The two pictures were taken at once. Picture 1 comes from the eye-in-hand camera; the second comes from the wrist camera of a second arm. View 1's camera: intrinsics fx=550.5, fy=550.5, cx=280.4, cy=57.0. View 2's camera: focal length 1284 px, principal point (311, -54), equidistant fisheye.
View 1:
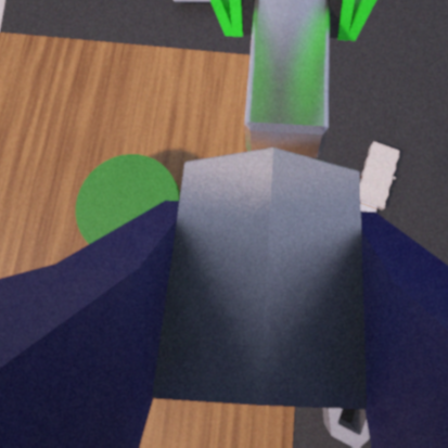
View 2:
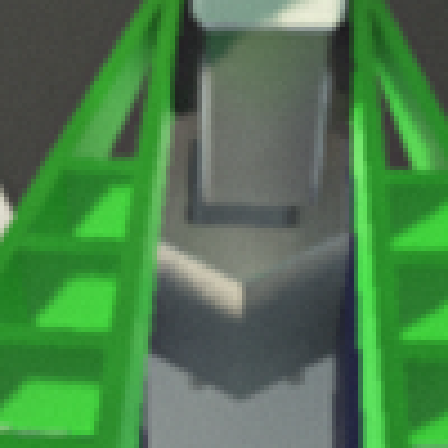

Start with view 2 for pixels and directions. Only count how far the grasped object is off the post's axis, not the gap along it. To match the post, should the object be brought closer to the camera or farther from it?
Closer
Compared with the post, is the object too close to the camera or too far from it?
Too far
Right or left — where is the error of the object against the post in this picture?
Left
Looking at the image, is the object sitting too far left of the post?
Yes
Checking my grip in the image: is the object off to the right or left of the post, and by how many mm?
Left, 1.8 mm
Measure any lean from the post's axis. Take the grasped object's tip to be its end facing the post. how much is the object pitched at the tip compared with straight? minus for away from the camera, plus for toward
-2.4°
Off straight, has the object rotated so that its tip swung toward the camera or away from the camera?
Away from the camera
